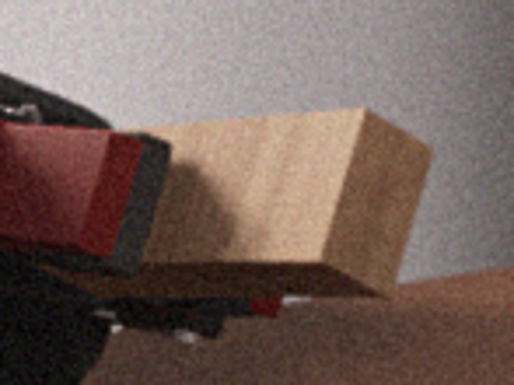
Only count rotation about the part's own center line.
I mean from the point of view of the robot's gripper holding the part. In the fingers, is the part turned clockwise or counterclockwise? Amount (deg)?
6° counterclockwise

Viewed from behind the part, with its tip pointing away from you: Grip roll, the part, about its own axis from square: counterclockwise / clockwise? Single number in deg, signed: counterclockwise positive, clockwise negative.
6

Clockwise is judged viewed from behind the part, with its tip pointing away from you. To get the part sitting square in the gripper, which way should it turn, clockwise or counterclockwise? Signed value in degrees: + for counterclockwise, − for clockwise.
-6

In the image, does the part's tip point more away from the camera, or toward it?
toward

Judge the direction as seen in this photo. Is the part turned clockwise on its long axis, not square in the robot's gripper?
yes
